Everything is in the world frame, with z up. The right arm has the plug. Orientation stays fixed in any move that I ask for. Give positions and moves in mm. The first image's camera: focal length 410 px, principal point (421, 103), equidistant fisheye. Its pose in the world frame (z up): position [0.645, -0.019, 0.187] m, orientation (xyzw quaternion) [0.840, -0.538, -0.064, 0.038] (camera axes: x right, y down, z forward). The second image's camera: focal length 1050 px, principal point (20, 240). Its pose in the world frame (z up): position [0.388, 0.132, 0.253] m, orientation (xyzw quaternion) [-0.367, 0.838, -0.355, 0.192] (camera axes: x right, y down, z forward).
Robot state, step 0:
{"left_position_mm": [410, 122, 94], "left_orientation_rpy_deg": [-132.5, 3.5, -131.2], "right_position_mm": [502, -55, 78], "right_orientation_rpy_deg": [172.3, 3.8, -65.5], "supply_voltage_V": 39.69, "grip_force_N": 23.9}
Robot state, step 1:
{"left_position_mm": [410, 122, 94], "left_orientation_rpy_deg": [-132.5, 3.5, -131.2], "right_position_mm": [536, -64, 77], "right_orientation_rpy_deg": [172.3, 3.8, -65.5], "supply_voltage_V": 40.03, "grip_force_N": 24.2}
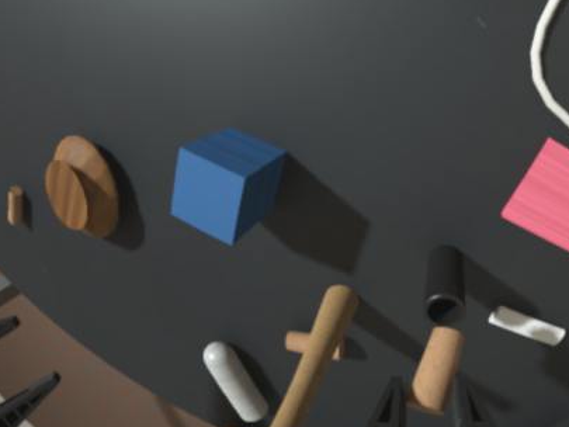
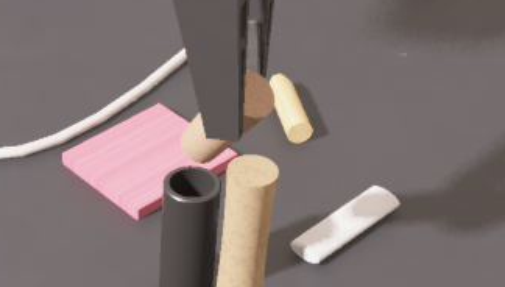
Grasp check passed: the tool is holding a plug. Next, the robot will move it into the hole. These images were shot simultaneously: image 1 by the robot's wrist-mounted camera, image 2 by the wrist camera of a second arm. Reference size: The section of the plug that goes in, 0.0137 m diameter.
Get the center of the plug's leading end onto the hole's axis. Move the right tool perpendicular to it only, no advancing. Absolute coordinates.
[536, -62, 77]
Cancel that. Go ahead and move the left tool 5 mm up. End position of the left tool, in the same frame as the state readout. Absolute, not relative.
[410, 122, 99]
